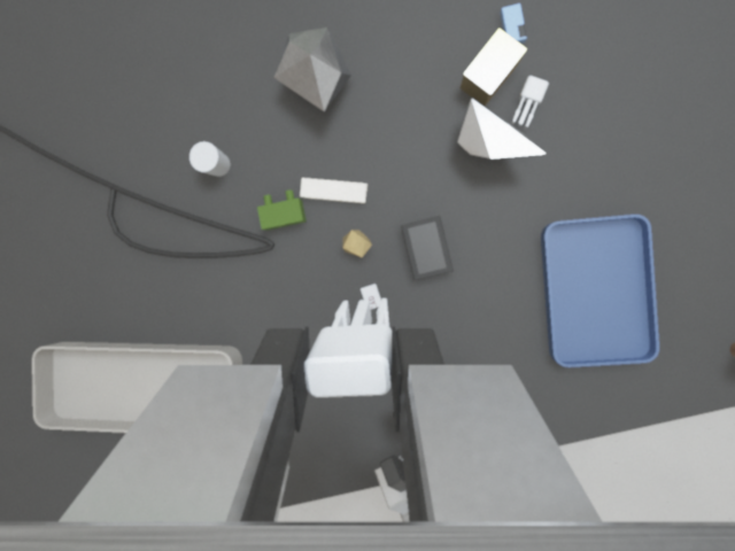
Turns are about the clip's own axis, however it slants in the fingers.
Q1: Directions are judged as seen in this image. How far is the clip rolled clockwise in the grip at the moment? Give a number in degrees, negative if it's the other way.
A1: -6
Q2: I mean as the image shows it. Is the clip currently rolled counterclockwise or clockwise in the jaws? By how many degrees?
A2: 6° counterclockwise
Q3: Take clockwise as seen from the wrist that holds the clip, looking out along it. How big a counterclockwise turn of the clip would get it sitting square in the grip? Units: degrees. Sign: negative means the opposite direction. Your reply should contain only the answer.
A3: -6
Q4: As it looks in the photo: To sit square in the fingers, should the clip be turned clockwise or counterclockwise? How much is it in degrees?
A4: 6° clockwise
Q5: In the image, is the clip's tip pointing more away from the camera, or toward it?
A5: Away
